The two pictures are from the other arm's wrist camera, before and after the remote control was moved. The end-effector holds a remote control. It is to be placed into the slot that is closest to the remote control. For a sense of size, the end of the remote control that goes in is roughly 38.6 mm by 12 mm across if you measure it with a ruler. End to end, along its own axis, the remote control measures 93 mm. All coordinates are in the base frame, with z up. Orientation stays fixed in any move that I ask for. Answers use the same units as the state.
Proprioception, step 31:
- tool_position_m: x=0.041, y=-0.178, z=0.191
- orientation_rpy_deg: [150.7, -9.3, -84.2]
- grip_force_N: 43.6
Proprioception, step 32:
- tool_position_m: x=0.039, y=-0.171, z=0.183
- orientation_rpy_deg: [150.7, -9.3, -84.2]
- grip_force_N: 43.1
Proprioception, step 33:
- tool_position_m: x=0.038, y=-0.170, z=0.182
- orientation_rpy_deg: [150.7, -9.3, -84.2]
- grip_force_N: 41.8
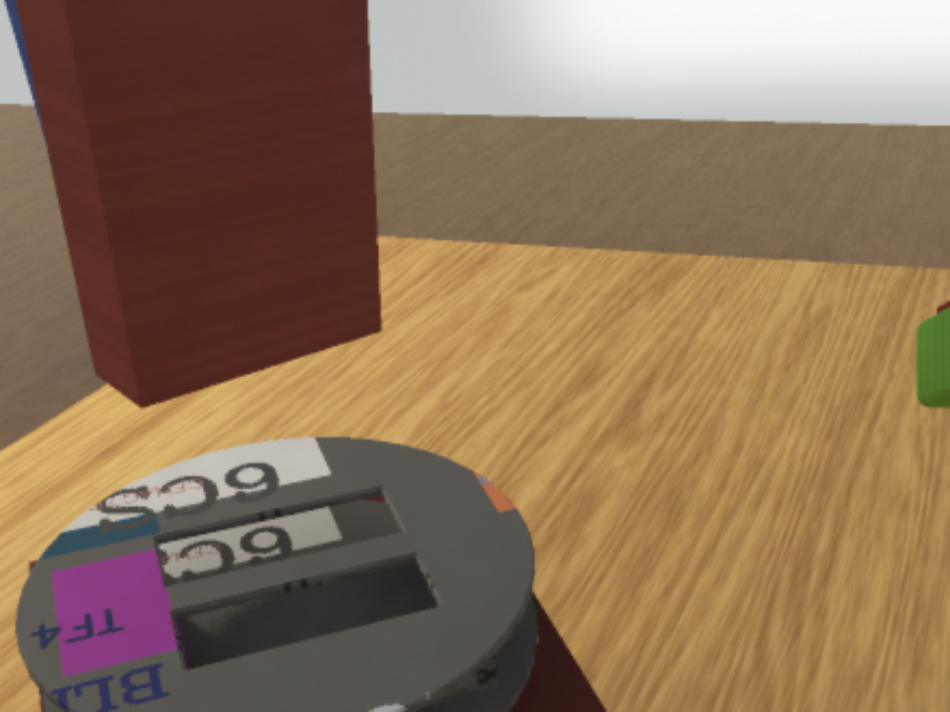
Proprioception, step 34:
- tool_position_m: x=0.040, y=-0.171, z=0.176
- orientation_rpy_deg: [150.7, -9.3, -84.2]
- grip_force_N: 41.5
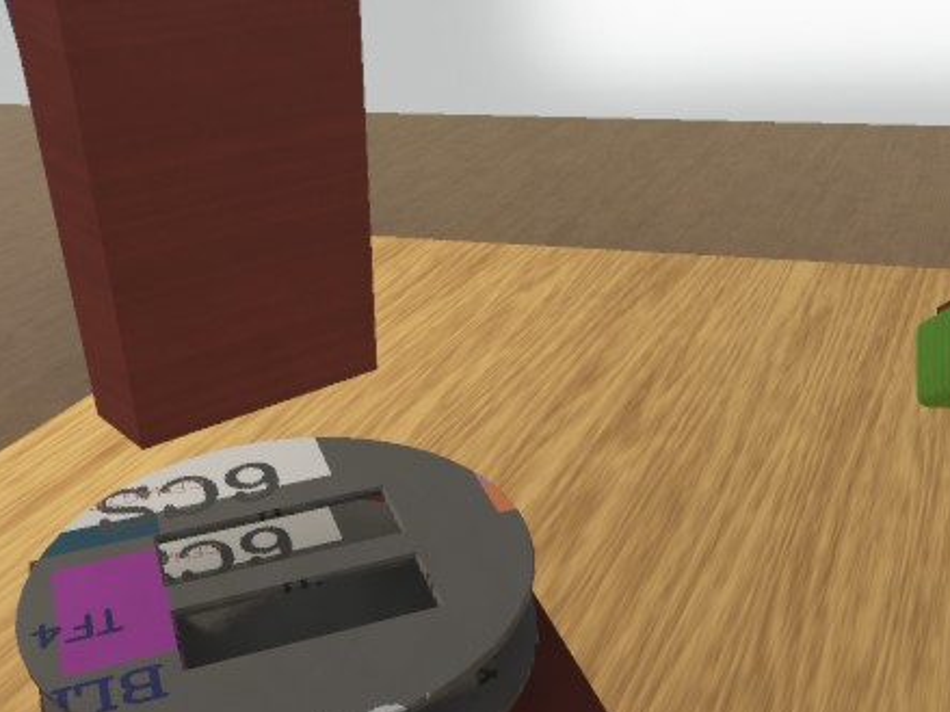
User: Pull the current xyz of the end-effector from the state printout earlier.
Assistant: x=0.040, y=-0.171, z=0.176
